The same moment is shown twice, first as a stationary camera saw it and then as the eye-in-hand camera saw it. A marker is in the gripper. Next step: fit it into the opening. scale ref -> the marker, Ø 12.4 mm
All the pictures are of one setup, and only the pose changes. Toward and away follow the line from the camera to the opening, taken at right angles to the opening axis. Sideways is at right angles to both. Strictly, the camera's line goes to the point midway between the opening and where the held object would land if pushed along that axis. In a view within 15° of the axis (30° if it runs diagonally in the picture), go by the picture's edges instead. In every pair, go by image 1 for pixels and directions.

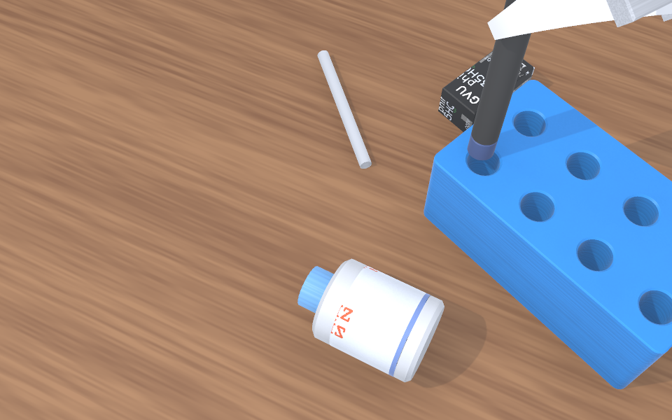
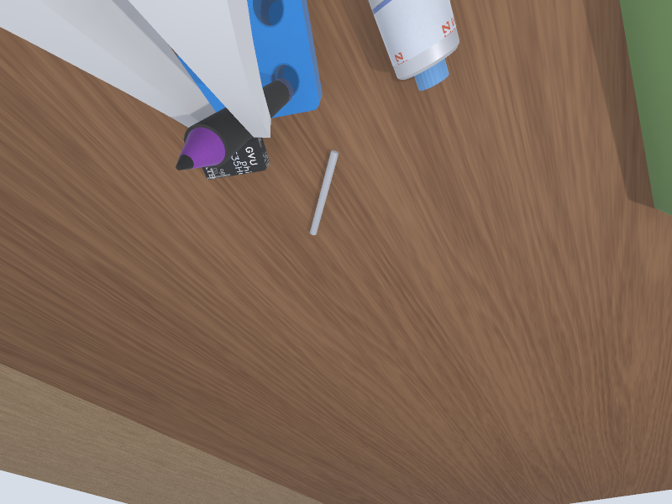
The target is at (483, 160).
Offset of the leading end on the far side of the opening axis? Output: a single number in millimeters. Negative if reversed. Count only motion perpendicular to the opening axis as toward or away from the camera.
+4
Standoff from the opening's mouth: 1 mm

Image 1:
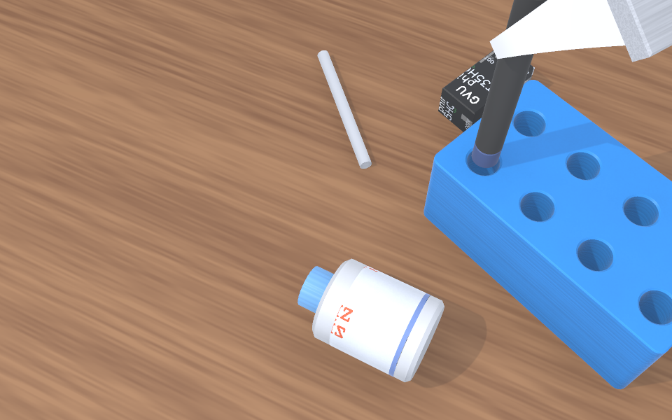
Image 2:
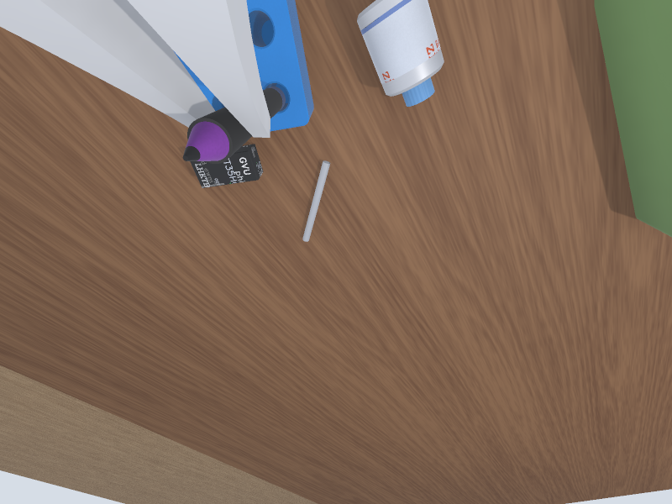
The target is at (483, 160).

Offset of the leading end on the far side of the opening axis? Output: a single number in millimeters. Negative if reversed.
0

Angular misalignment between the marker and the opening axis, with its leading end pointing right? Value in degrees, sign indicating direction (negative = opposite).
0
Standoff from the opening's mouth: 2 mm

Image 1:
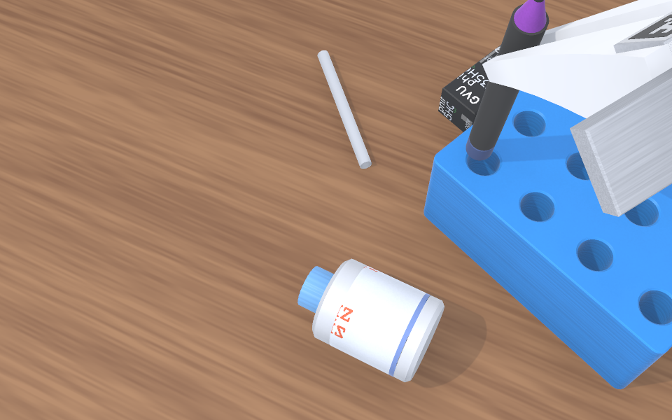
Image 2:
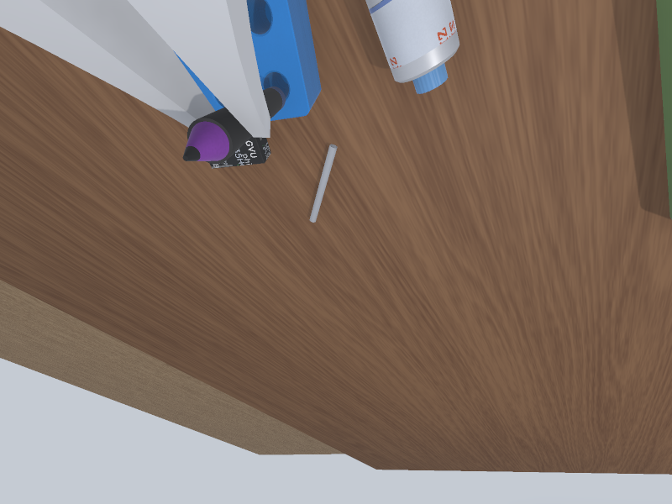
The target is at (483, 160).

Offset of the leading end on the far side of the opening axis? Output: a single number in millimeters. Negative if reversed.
+3

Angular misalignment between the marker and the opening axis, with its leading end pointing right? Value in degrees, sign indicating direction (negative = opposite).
-3
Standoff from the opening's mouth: 3 mm

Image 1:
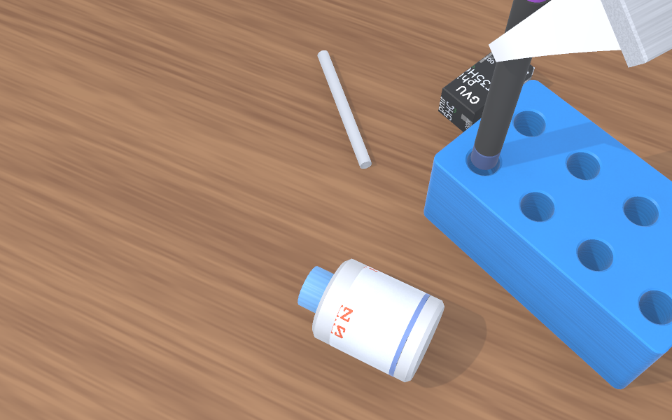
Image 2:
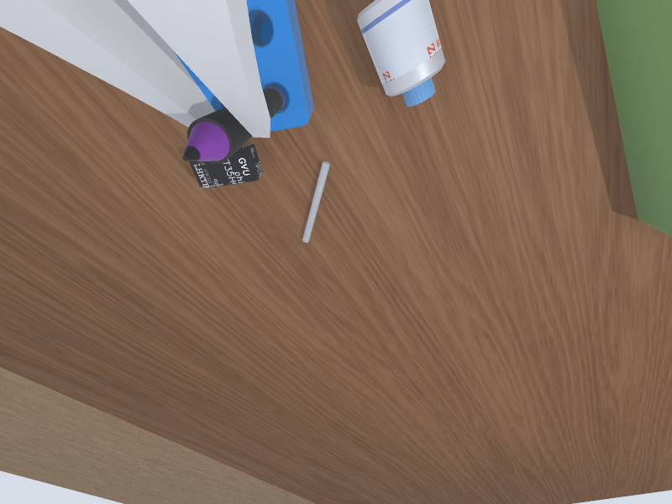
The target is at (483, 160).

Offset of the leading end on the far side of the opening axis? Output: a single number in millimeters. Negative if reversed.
0

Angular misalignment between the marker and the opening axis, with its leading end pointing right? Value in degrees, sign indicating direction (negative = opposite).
0
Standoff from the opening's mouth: 0 mm

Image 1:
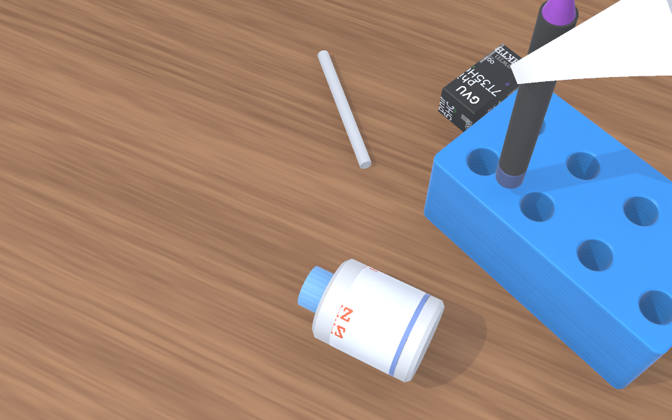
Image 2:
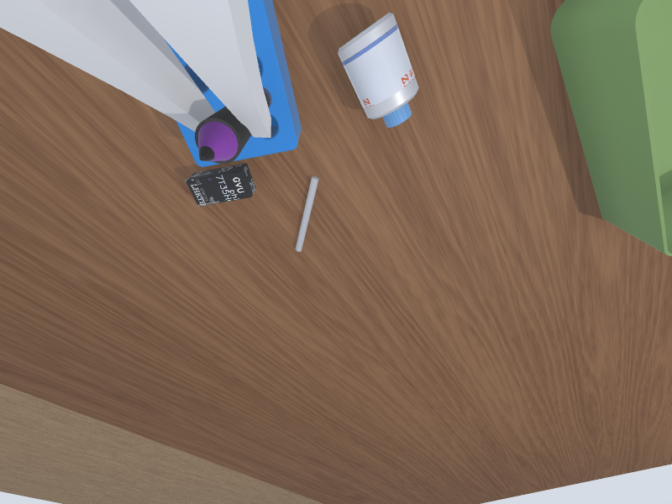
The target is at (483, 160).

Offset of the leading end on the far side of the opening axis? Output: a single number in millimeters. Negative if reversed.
-11

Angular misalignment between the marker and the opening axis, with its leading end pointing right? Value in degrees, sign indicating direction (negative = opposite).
+2
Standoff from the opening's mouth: 9 mm

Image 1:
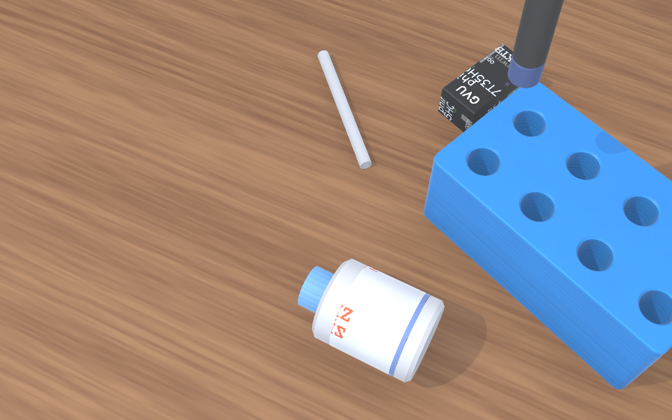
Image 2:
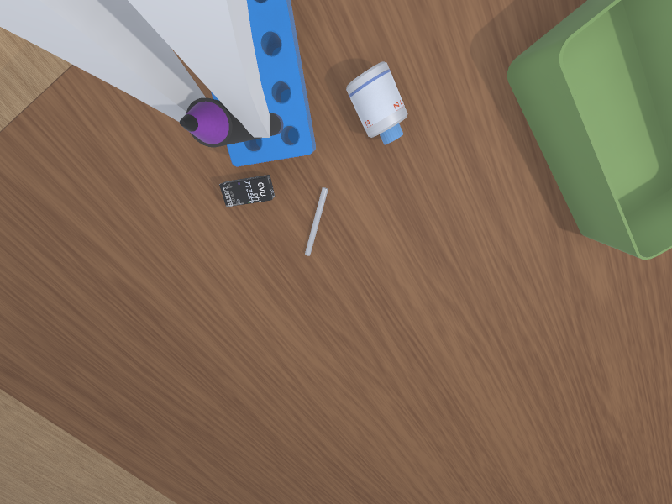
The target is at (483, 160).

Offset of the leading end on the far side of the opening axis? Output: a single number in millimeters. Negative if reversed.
-4

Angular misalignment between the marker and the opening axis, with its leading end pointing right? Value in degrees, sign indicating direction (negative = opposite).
+2
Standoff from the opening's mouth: 66 mm
